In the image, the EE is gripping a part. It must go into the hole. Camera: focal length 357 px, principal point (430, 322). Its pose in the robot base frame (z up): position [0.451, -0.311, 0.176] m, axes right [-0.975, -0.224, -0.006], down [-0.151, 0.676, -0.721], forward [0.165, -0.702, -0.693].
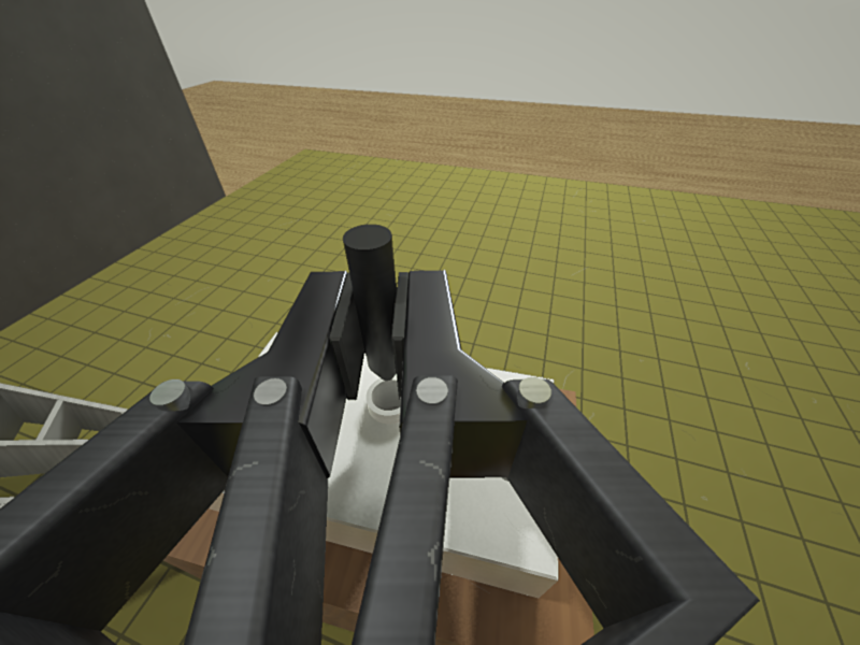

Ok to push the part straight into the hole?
Yes. It's lined up and straight, so guide it straight in.
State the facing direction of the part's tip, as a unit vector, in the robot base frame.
[0.00, 0.00, -1.00]
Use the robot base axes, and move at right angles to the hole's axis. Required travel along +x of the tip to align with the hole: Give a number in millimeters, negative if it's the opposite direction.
0
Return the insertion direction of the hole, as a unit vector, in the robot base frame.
[0.00, 0.00, -1.00]
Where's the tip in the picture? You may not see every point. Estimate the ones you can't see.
(387, 374)
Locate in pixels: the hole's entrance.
(389, 394)
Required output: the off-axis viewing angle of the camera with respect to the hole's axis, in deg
35
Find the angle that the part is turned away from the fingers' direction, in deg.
90
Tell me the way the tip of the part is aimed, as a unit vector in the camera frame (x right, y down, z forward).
[0.01, 0.72, 0.69]
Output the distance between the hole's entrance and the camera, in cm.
10.4 cm
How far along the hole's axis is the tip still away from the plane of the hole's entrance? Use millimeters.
9 mm
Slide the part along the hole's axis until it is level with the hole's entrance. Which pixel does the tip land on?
(390, 394)
